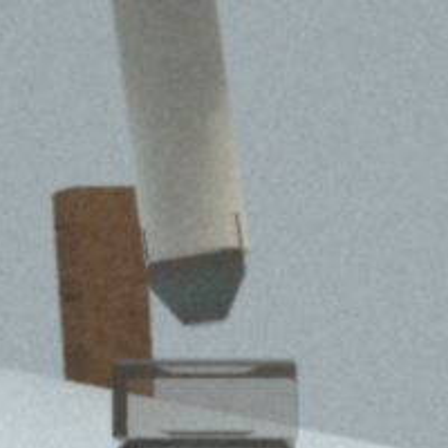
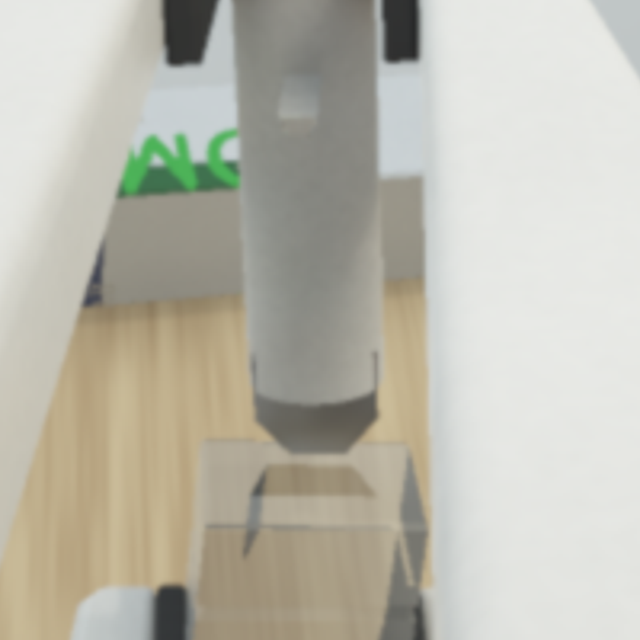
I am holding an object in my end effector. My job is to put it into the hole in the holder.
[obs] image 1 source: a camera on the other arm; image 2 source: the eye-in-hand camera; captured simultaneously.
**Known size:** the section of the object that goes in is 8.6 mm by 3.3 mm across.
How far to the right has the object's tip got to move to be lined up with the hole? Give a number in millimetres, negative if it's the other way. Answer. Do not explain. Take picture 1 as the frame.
0.1
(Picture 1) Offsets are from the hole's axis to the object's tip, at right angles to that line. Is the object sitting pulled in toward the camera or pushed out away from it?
Pulled in toward the camera, 1.6 mm.
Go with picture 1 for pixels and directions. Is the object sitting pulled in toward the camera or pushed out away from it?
Pulled in toward the camera, 1.6 mm.
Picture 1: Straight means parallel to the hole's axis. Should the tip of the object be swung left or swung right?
It should be swung left.
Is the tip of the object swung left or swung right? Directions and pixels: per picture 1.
It's swung right.
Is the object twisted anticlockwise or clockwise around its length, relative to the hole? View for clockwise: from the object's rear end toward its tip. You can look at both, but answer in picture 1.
clockwise
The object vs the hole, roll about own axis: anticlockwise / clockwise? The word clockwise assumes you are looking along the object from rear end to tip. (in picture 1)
clockwise
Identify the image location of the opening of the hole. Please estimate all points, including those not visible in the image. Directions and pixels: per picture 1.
(208, 369)
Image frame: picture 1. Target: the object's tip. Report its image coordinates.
(206, 323)
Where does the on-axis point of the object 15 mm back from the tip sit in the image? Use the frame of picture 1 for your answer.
(184, 157)
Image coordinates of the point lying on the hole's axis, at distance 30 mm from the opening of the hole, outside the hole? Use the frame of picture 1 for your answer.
(208, 38)
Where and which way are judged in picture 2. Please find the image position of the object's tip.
(318, 448)
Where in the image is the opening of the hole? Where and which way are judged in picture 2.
(312, 480)
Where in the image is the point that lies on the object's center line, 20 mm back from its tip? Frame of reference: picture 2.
(310, 194)
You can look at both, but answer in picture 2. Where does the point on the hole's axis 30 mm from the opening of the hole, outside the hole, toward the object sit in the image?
(357, 101)
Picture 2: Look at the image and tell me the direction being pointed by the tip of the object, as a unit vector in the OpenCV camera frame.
[0.01, 0.95, 0.31]
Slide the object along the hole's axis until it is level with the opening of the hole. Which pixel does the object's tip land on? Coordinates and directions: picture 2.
(313, 493)
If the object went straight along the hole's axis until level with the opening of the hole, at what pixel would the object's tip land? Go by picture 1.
(206, 366)
